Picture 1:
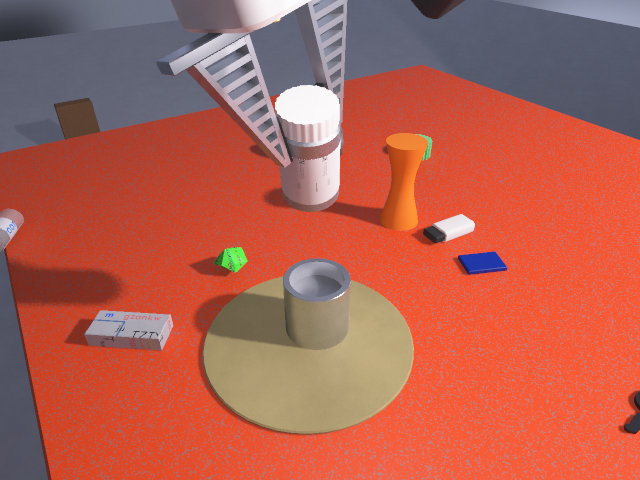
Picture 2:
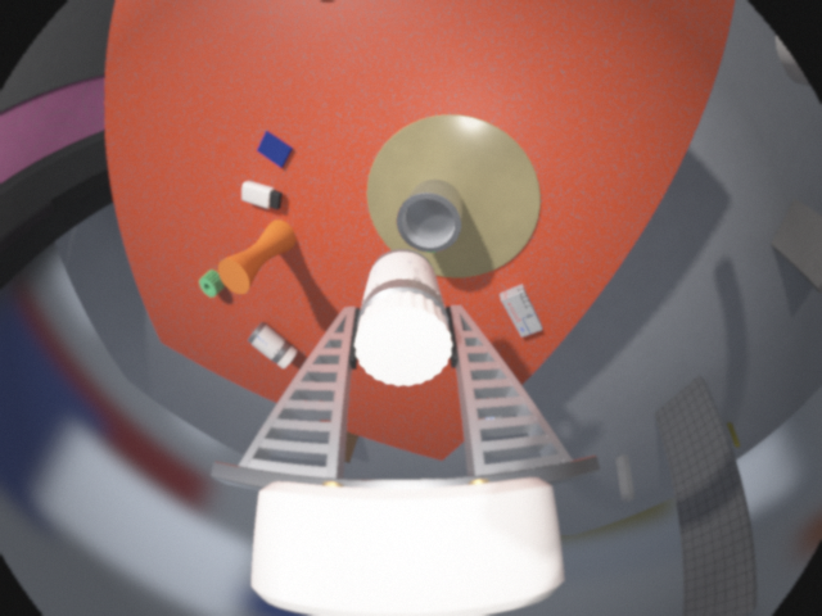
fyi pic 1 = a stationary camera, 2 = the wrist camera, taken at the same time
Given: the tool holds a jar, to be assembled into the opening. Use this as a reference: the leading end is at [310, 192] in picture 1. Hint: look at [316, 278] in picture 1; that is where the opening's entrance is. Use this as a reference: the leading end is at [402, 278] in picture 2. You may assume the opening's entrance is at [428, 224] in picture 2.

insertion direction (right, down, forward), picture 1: [0.00, 0.82, 0.58]

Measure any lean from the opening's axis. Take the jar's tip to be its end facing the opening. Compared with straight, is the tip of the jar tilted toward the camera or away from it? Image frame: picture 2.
The tip is tilted 14° away from the camera.

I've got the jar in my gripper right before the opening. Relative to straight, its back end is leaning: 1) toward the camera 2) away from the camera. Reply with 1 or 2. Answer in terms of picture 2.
1
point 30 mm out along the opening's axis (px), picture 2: [421, 240]
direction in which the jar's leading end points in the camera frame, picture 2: [-0.02, -0.50, 0.86]
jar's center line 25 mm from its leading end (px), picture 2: [402, 297]
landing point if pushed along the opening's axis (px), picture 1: [312, 269]
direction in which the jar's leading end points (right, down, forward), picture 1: [0.01, 0.62, 0.78]

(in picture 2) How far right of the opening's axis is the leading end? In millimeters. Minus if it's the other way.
-2

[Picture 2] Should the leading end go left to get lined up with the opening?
no

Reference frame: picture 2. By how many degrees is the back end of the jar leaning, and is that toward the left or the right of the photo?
9°, toward the right.
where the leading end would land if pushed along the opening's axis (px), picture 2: [420, 234]
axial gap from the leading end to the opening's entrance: 63 mm
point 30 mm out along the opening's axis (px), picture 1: [316, 243]
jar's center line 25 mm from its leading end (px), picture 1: [309, 164]

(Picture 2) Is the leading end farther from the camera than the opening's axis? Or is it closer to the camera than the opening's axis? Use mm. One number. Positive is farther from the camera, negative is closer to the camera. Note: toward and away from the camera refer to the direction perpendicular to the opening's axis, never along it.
11

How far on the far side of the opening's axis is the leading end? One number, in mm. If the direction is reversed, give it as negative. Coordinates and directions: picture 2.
11

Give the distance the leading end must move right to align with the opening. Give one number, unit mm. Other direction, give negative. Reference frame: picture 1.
3

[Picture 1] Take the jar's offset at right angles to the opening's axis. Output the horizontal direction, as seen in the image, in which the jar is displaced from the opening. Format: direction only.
left
